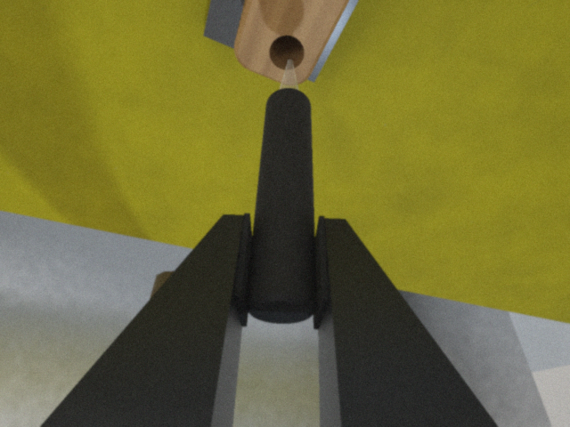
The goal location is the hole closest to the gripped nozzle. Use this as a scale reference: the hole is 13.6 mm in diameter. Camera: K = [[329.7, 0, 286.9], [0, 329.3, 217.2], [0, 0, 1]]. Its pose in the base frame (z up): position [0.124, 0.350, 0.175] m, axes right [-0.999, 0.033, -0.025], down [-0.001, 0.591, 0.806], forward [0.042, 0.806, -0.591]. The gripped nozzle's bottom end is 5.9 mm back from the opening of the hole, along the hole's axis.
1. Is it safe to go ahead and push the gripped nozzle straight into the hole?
Yes. It's lined up and straight, so push it straight in.
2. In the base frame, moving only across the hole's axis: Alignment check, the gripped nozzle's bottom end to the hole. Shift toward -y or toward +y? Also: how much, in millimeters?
-y, 0.1 mm
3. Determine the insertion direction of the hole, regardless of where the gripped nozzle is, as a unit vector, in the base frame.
[0.00, 0.00, -1.00]
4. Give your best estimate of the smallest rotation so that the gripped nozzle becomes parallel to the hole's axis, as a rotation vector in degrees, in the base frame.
[0, 0, 0]
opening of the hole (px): (286, 53)
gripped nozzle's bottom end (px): (290, 61)
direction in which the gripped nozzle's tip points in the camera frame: [0.02, -0.80, 0.59]
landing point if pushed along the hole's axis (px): (290, 53)
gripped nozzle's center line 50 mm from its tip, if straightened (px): (286, 152)
